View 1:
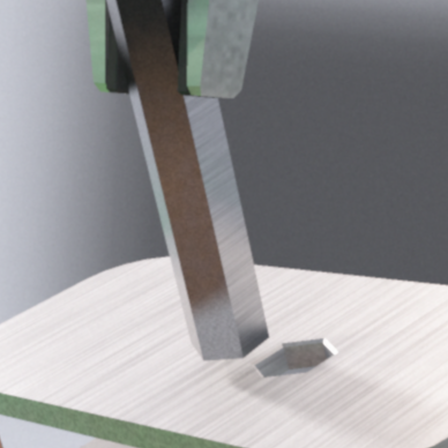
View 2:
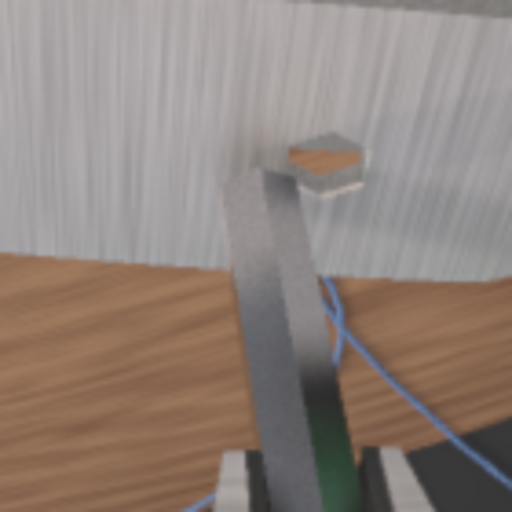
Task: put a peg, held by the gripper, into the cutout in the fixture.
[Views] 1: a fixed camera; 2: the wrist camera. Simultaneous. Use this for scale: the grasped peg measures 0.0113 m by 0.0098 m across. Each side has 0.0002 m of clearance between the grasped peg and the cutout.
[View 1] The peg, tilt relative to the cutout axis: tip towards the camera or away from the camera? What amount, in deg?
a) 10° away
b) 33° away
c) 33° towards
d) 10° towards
a

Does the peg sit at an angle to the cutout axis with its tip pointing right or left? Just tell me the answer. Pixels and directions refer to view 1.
Left

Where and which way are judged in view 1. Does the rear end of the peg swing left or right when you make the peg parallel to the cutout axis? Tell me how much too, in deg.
Left, 2°

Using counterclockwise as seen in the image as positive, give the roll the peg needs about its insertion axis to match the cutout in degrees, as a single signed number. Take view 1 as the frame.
-3

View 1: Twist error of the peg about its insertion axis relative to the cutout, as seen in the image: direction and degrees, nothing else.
counterclockwise 3°

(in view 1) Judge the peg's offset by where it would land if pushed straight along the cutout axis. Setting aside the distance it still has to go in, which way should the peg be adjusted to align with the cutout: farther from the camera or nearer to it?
Nearer

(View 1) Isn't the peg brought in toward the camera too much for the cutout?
No
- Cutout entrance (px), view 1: (293, 357)
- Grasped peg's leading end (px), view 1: (230, 340)
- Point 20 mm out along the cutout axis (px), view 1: (259, 222)
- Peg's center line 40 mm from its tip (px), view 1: (168, 75)
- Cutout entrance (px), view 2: (326, 166)
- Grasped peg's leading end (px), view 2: (257, 194)
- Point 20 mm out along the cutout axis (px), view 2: (334, 287)
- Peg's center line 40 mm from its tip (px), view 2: (308, 479)
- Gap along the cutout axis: 3.0 mm
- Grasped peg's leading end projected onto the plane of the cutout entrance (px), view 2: (257, 177)
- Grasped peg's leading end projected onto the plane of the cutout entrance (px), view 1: (235, 359)

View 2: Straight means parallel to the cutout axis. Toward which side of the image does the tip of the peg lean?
Left

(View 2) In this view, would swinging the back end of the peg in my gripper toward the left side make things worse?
No

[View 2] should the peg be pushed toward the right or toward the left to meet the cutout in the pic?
toward the right
